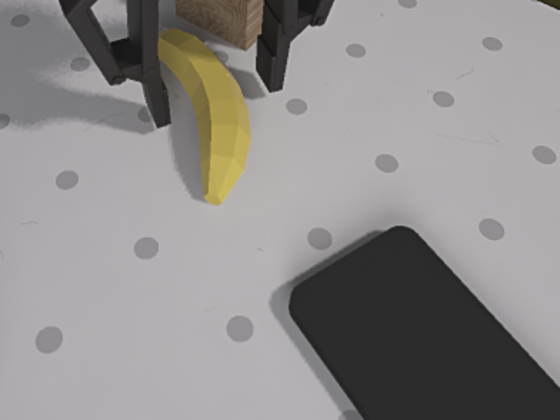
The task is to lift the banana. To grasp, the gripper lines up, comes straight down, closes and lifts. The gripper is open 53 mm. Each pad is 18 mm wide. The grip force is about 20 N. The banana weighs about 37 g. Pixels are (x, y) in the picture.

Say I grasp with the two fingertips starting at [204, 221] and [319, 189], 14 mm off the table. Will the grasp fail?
Yes
